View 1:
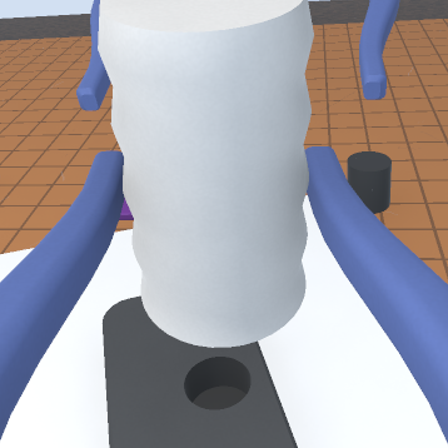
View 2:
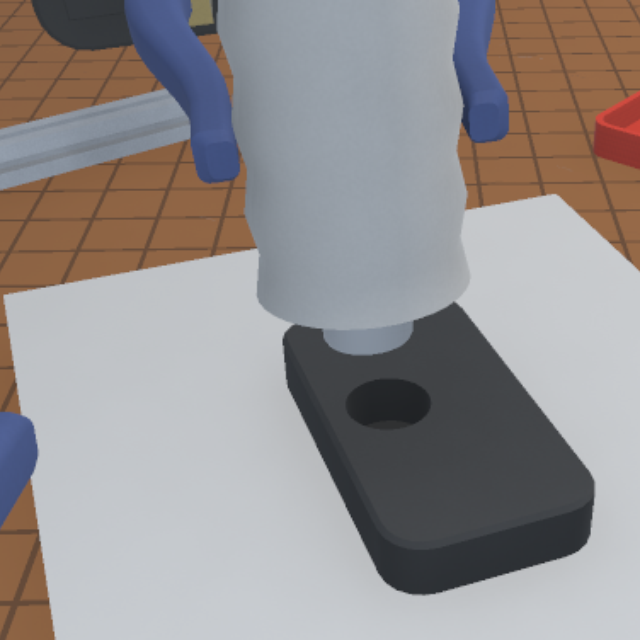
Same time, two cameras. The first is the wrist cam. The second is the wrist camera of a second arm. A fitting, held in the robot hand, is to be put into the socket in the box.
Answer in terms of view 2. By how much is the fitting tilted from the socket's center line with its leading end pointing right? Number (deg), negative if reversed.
3
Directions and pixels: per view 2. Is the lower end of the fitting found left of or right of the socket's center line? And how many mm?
left, 3.5 mm
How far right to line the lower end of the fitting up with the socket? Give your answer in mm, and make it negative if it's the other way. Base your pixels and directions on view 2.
3.5
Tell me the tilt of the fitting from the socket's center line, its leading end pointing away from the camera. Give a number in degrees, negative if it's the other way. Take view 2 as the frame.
-6
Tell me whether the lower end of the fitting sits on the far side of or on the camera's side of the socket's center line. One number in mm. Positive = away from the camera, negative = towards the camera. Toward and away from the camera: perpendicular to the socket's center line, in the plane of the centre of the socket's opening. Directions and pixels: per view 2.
-4.3
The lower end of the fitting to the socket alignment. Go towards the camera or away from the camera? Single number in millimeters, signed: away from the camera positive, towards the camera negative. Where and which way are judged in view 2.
4.3
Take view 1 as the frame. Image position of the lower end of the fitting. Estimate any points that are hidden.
(225, 313)
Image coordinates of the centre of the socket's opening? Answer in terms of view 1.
(217, 381)
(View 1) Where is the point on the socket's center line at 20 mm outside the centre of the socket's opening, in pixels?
(210, 325)
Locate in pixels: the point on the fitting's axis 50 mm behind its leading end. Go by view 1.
(214, 152)
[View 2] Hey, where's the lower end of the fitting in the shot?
(368, 334)
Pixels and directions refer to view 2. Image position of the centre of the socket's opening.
(388, 403)
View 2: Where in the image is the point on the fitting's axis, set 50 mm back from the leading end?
(344, 80)
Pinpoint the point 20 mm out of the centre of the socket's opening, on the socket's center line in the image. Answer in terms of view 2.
(385, 323)
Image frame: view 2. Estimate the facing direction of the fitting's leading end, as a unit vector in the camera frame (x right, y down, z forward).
[0.06, 0.86, 0.51]
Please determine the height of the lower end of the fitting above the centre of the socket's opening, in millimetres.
20.2 mm
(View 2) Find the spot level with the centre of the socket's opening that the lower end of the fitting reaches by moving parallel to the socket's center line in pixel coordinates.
(372, 416)
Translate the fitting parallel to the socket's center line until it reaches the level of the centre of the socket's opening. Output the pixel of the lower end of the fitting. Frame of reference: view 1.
(231, 369)
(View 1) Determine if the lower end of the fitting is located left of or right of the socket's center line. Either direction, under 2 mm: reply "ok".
right
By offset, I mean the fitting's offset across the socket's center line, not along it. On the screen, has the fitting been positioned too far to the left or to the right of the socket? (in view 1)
It has been positioned too far to the right.
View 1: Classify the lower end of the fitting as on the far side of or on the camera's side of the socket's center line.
far side
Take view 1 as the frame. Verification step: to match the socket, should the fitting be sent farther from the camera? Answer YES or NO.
NO
